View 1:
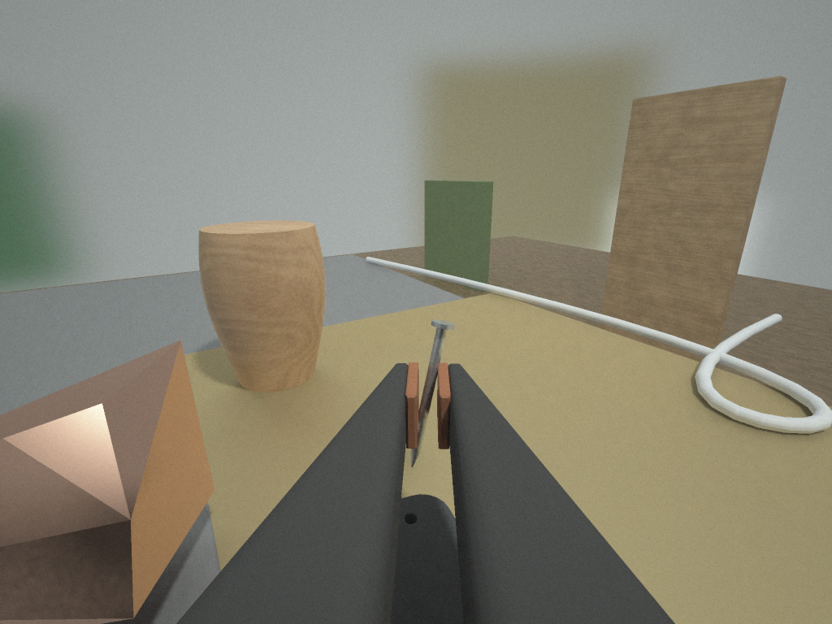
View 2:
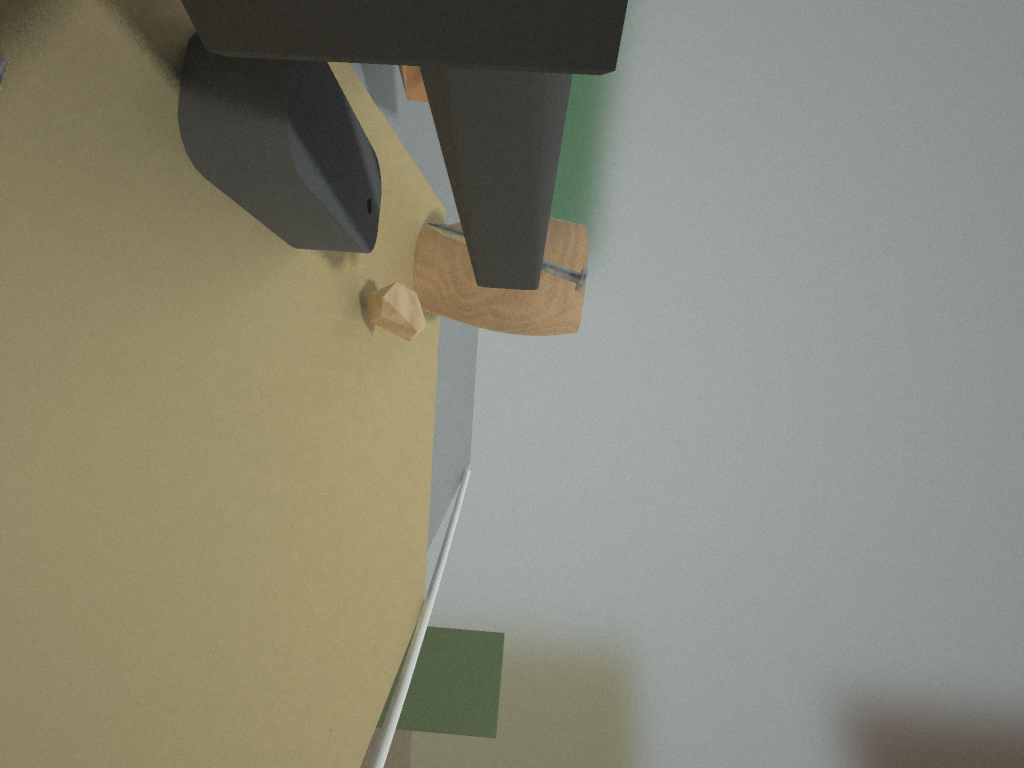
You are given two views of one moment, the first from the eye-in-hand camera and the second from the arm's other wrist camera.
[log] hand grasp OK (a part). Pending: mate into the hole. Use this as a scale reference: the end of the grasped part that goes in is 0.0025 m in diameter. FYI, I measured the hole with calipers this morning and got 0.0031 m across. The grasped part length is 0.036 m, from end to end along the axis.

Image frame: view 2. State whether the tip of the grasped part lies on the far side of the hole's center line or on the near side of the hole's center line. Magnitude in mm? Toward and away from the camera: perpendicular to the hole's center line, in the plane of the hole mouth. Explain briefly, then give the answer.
View 2: tip at [428, 223], hole at [369, 206]
View 1: tip at [412, 467], hole at [410, 518]
Let g be the gap along the axis, d the offset away from view 2's camera, and s the offset downward in view 2
s ≈ 2.8 mm
In view 2 it looks 12.1 mm out along the axis: 0.95 g + 0.3 d = 12.1
In view 1 it looks 0.5 mm across the axis (right is positive): -0.68 d + 0.73 s = 0.5
Solving: g = 12.0 mm, d = 2.3 mm
Answer: far side, 2.3 mm
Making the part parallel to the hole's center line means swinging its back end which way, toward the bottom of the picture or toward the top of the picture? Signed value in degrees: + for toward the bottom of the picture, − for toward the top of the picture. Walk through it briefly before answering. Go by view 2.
Tip at [428, 223]
30 mm back along its center line: [558, 270]
If it were straight, that would be at [566, 232]
The difference has a component of 38.7 px toward the bottom of the picture
At about 4.76 px/mm, that's 38.7 / 4.76 = 8.1 mm
Its back end leans asin(8.1 / 30) = 16° that way, so its tip points toward the top of the picture
Answer: -16
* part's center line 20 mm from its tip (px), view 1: [429, 388]
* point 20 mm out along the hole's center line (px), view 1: [409, 448]
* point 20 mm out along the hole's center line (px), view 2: [464, 212]
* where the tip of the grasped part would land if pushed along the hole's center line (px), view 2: [373, 220]
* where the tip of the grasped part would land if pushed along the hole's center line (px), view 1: [412, 506]
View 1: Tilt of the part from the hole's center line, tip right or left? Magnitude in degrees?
left, 12 degrees
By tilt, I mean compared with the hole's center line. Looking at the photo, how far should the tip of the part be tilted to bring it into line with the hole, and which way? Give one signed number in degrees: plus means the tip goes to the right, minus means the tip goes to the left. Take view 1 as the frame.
12°
